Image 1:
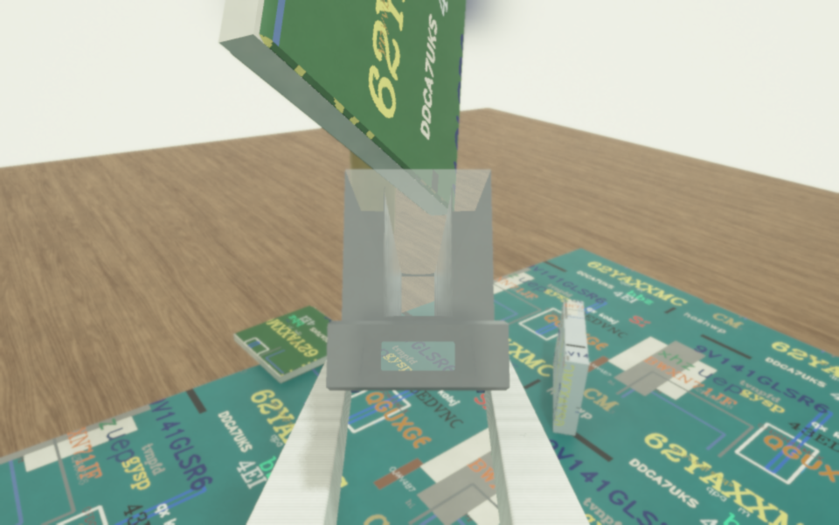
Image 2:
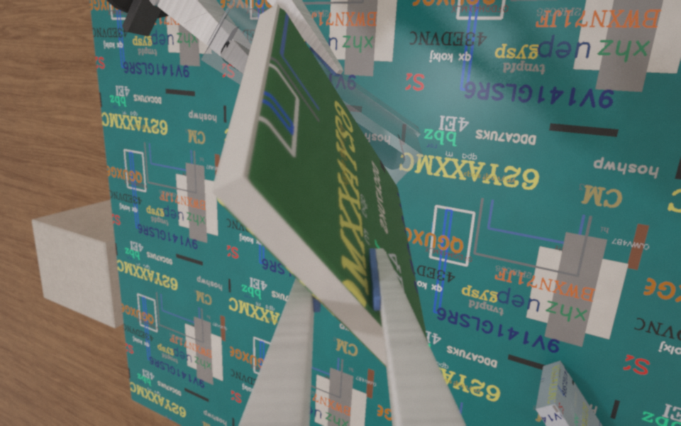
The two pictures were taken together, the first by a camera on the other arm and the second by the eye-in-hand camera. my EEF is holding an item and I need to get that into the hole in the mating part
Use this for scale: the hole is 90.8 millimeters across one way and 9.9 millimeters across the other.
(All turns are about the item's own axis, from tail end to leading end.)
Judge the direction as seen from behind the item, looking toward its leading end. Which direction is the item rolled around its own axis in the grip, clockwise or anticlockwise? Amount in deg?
Anticlockwise, 28°
